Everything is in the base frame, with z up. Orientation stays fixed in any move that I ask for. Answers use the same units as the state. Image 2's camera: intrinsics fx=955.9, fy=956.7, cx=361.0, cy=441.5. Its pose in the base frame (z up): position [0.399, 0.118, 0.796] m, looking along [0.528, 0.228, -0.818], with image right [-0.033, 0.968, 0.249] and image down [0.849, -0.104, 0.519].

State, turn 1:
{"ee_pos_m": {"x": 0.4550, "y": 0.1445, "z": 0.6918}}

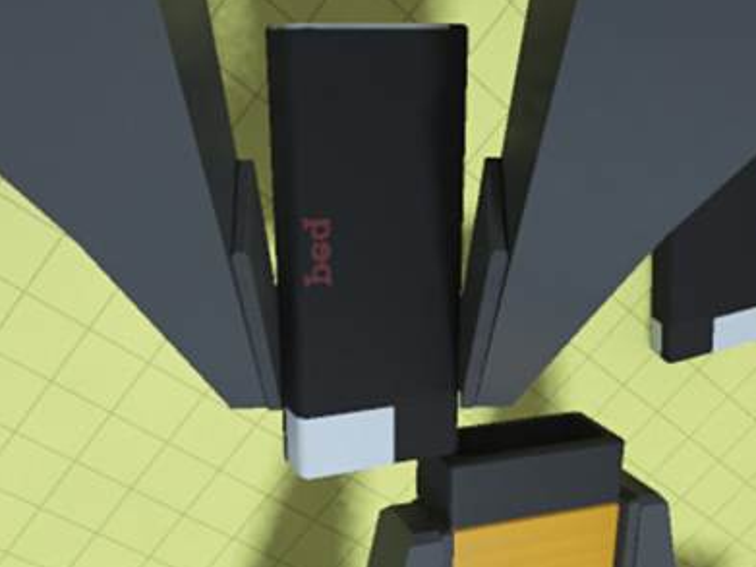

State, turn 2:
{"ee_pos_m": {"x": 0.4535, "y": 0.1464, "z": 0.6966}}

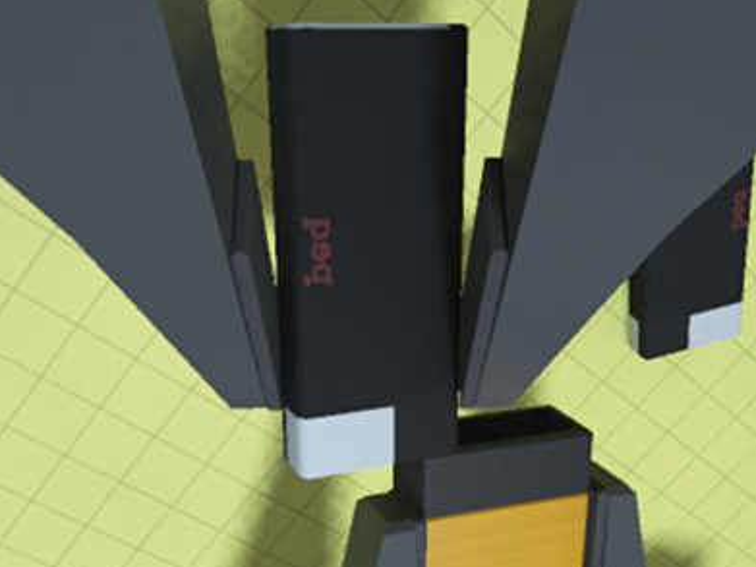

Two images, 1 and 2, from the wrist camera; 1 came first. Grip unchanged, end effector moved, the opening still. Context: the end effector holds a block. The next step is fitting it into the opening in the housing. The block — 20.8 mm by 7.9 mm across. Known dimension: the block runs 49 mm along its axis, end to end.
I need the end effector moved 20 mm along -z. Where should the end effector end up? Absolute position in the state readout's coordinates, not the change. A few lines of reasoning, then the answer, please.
Now at {"x": 0.4535, "y": 0.1464, "z": 0.6966}
Move by {"x": 0.0000, "y": 0.0000, "z": -0.0200}
x: 0.4535 + 0.0000 = 0.4535
y: 0.1464 + 0.0000 = 0.1464
z: 0.6966 - 0.0200 = 0.6766
Answer: {"x": 0.4535, "y": 0.1464, "z": 0.6766}

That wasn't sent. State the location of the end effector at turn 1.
{"x": 0.4550, "y": 0.1445, "z": 0.6918}
